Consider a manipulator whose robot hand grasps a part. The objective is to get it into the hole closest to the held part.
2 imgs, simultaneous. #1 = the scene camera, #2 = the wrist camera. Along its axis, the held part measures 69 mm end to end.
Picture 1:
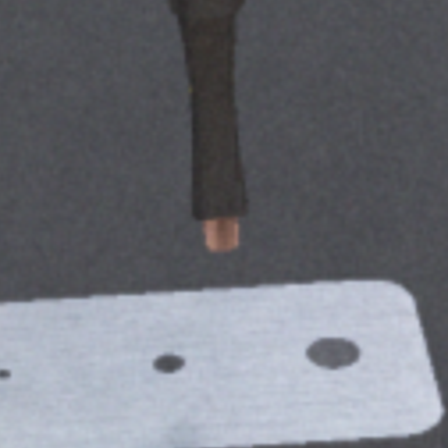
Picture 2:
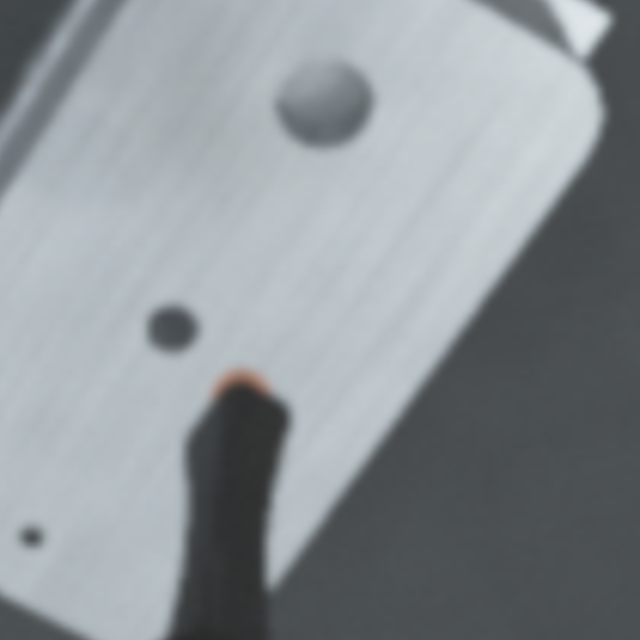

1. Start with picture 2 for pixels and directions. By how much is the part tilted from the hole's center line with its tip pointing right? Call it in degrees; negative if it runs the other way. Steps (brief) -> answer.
Tip at [241, 393]
20 mm back along its center line: [225, 542]
If it were straight, that would be at [248, 543]
The difference has a component of 22.5 px left
At about 14.63 px/mm, that's 22.5 / 14.63 = 1.5 mm
Its back end leans asin(1.5 / 20) = 4° that way, so its tip points right
Answer: +4

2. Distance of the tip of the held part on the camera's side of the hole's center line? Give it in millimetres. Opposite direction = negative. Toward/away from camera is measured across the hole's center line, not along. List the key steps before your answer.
Picture 2: tip at [241, 393], hole at [172, 329]
Picture 1: tip at [222, 243], hole at [168, 363]
Let g be the gap along the axis, d the offset away from picture 2's camera, and s the offset to the right in picture 2
s ≈ 5.7 mm
In picture 2 it looks 4.7 mm out along the axis: 0.48 g + 0.88 d - 0.03 s = 4.7
In picture 1 it looks 17.0 mm out along the axis: 0.81 g - 0.33 d - 0.48 s = 17.0
Solving: g = 21.8 mm, d = -6.3 mm
Answer: +6.3
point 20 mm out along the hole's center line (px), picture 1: [164, 251]
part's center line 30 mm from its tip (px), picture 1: [209, 51]
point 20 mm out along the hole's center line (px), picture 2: [170, 451]
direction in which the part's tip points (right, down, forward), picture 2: [0.11, -0.33, 0.94]
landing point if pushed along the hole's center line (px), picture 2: [236, 264]
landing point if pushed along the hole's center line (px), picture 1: [224, 365]

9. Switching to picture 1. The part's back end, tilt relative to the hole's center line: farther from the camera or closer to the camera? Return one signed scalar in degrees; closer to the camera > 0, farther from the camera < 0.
-4

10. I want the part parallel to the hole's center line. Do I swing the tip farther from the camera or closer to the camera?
farther
